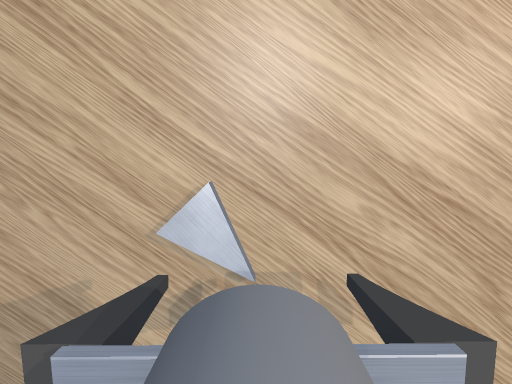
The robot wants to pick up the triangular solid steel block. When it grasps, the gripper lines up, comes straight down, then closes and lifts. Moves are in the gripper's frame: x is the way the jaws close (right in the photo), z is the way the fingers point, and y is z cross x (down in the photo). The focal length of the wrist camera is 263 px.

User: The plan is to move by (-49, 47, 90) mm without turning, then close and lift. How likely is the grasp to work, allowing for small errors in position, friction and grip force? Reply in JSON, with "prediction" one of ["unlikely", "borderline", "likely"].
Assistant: {"prediction": "unlikely"}

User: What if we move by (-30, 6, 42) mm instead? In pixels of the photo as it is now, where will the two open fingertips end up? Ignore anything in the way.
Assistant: (147, 263) and (285, 262)

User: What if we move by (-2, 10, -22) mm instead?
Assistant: (150, 319) and (358, 318)

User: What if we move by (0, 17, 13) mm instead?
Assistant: (176, 297) and (338, 296)

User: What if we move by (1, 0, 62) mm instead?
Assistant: (196, 246) and (322, 245)

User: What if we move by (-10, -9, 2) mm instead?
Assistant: (151, 264) and (327, 263)

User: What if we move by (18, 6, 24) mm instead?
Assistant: (208, 273) and (361, 272)

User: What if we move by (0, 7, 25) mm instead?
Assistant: (181, 273) and (333, 272)
